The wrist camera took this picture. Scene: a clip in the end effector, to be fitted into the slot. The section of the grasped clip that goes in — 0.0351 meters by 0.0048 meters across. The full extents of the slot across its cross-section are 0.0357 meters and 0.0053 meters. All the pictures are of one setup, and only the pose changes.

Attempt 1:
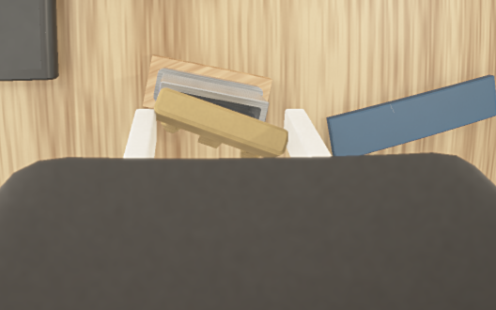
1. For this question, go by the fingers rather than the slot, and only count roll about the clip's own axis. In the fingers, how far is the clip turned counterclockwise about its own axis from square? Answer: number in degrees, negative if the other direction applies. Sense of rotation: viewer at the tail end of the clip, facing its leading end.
-19
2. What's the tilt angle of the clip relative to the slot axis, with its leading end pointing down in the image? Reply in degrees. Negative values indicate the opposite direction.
+21
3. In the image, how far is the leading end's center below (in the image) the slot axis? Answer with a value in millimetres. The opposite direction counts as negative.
+10.8
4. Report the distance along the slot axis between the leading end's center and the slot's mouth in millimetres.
Hard to tell from nearly end-on: probably 0 to 19 mm. A look from the side would settle it.

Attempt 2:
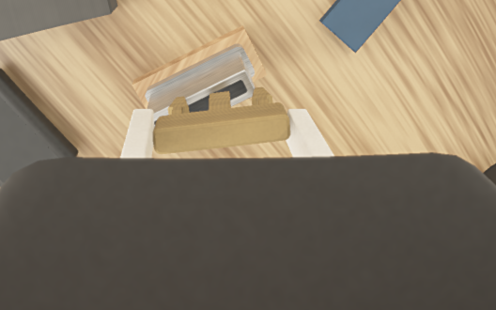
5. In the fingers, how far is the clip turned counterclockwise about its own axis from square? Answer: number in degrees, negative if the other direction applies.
+8
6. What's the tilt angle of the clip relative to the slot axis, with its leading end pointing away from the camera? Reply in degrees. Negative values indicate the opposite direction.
+4
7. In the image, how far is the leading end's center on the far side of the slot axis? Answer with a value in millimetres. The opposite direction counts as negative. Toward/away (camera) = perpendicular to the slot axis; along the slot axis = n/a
-2.9
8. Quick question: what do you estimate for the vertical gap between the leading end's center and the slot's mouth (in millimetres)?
0.8 mm
